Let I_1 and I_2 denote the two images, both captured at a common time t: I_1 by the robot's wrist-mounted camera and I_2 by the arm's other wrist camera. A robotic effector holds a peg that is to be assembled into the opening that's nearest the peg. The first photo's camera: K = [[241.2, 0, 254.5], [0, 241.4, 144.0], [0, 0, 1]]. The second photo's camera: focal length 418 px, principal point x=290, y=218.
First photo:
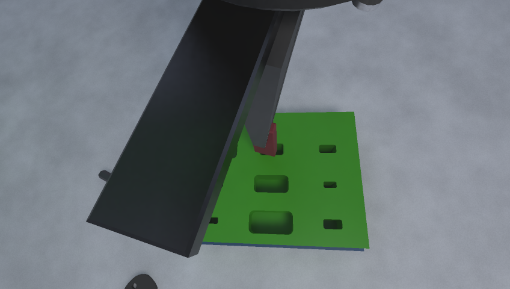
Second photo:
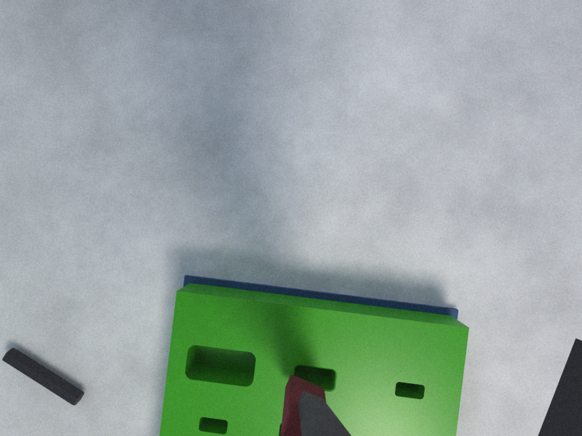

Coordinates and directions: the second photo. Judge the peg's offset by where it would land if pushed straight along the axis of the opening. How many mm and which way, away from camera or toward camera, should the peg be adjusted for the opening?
2 mm toward the camera.

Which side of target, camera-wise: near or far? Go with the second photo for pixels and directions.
Far.

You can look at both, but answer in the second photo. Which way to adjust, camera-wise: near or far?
Near.

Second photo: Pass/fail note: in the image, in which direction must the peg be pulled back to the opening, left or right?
Right

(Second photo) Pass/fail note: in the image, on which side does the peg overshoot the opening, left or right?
Left

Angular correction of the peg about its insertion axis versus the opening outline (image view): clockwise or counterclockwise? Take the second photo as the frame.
counterclockwise

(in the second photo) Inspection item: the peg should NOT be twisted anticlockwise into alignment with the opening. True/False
False
